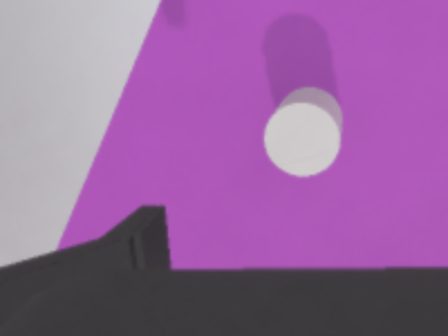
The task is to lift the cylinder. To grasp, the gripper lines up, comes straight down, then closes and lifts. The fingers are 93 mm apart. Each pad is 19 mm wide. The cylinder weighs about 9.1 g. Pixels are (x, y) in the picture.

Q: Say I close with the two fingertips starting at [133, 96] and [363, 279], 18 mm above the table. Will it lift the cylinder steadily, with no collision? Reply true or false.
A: false
